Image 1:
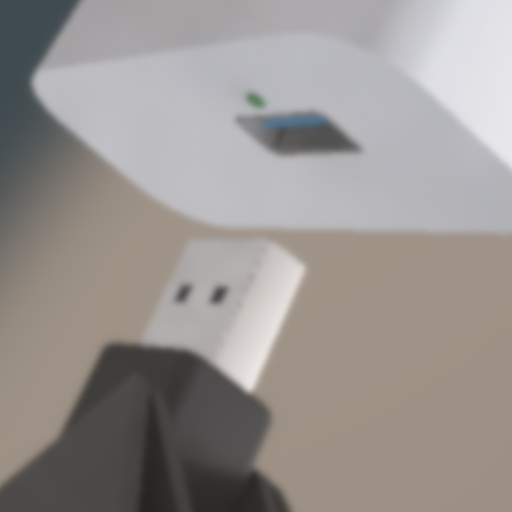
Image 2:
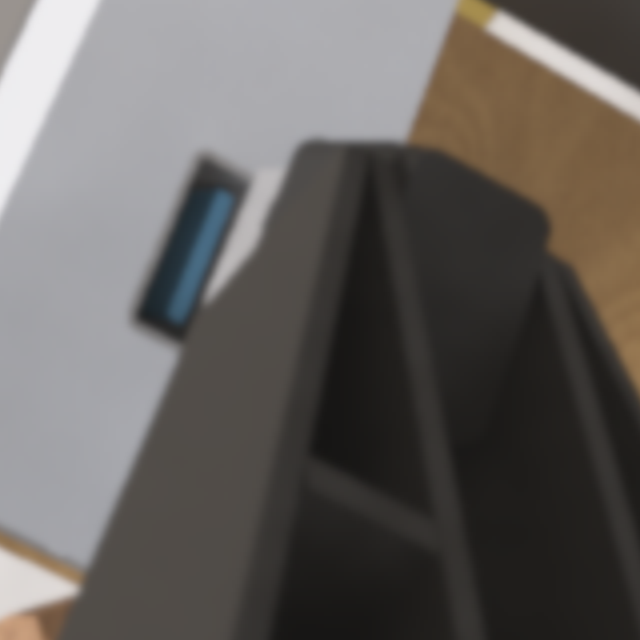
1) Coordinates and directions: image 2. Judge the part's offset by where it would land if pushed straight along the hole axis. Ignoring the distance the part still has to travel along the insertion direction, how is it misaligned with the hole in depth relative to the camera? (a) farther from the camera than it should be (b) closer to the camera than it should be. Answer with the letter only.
b

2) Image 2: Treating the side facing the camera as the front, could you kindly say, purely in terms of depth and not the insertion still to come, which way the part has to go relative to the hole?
Toward the back

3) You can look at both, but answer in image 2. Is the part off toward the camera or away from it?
toward

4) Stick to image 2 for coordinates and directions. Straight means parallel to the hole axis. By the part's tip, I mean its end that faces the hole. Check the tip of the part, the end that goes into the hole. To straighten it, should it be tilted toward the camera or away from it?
Toward the camera

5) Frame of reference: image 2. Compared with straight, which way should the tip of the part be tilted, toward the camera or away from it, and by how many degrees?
Toward the camera, 1.9°
